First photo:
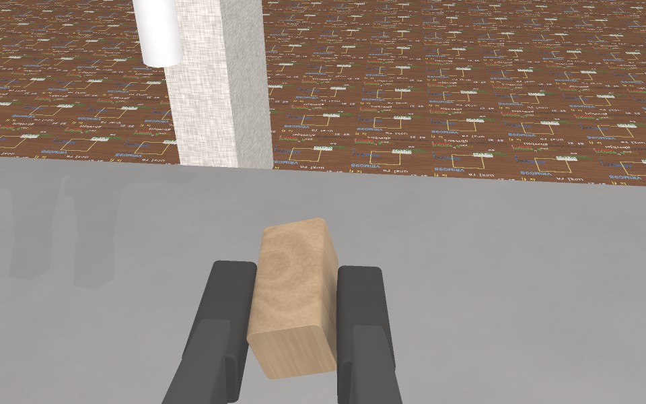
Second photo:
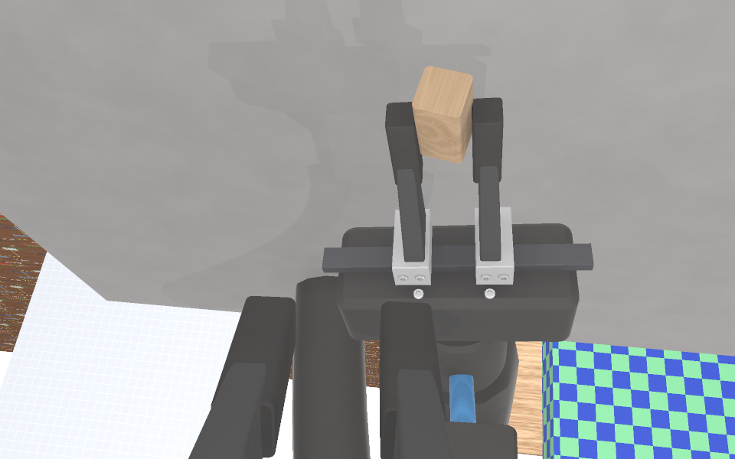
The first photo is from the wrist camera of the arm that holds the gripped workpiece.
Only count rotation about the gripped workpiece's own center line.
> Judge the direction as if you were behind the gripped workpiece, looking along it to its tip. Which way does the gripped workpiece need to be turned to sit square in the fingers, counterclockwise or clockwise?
clockwise

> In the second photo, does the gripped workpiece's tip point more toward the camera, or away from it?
toward

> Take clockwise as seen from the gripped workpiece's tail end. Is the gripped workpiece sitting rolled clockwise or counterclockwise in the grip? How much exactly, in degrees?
counterclockwise, 17 degrees
